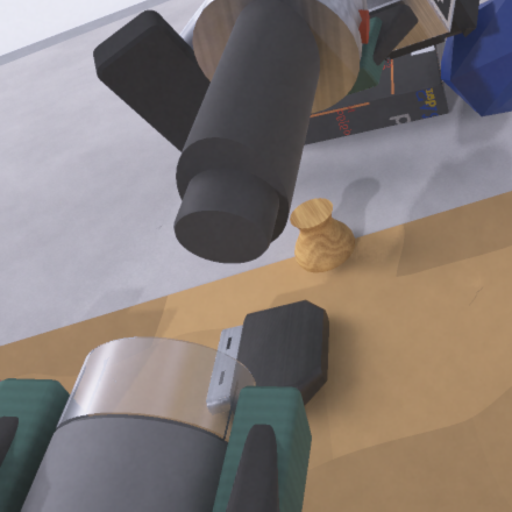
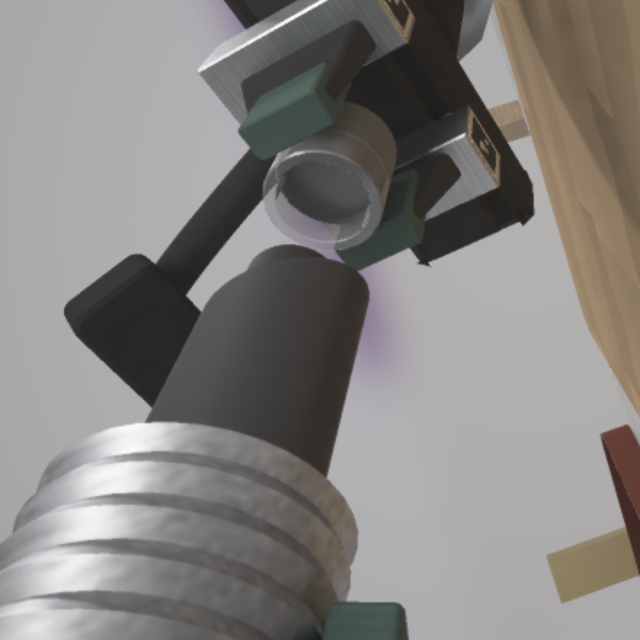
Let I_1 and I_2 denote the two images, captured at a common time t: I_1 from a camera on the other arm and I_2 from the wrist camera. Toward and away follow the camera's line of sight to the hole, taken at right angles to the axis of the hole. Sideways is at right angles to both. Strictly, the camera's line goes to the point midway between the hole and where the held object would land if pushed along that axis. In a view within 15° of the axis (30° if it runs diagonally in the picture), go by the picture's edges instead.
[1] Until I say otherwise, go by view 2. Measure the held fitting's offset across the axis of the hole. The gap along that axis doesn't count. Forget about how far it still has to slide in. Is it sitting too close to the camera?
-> No
